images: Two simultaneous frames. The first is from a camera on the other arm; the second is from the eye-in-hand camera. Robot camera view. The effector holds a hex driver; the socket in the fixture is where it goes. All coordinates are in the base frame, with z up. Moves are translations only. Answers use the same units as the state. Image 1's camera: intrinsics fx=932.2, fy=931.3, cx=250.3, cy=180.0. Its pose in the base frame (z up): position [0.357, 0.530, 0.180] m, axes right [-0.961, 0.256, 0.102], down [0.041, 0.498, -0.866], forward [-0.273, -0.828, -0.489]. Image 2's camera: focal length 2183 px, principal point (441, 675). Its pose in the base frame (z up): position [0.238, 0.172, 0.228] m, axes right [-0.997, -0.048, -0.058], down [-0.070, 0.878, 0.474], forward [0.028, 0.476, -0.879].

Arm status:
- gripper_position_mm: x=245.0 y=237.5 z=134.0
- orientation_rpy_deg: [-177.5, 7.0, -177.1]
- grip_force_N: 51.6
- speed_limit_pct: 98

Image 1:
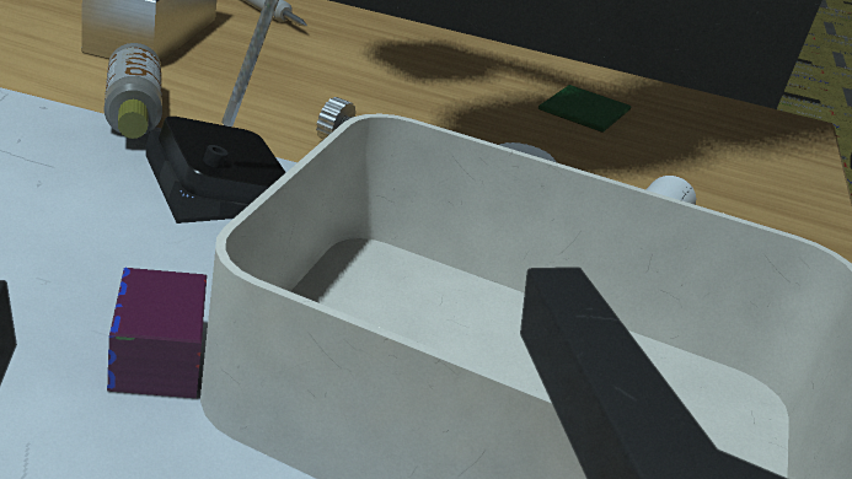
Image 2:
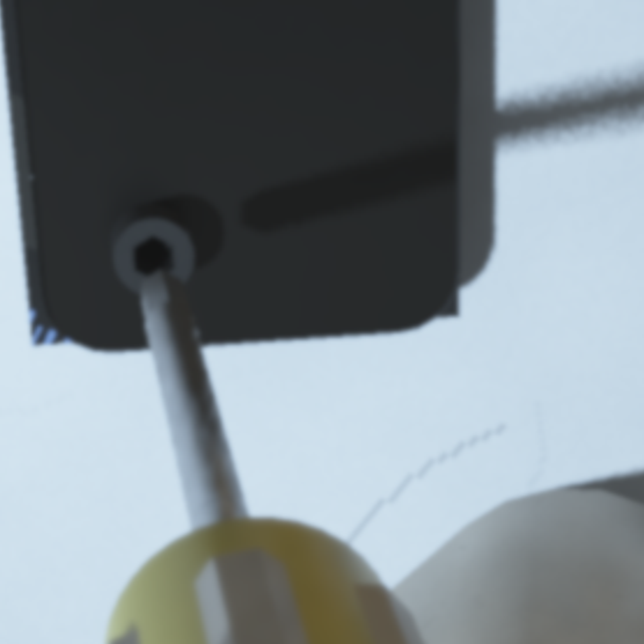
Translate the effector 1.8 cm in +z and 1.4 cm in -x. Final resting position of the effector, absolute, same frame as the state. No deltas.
x=231.0 y=237.5 z=152.0
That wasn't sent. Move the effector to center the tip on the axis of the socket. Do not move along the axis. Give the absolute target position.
x=245.0 y=237.5 z=134.0
